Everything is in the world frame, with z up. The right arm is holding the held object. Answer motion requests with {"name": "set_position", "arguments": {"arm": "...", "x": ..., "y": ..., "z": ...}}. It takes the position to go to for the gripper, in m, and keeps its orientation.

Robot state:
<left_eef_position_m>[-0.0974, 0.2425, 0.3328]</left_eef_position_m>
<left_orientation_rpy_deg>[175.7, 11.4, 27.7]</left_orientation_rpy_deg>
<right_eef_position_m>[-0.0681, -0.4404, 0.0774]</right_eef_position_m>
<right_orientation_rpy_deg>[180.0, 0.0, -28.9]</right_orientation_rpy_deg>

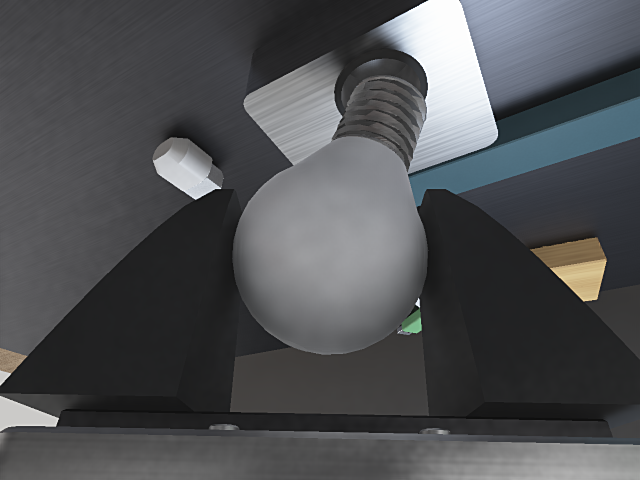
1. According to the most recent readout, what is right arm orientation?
[180.0, 0.0, -28.9]

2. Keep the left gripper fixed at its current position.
{"name": "set_position", "arguments": {"arm": "left", "x": -0.0974, "y": 0.2425, "z": 0.3328}}
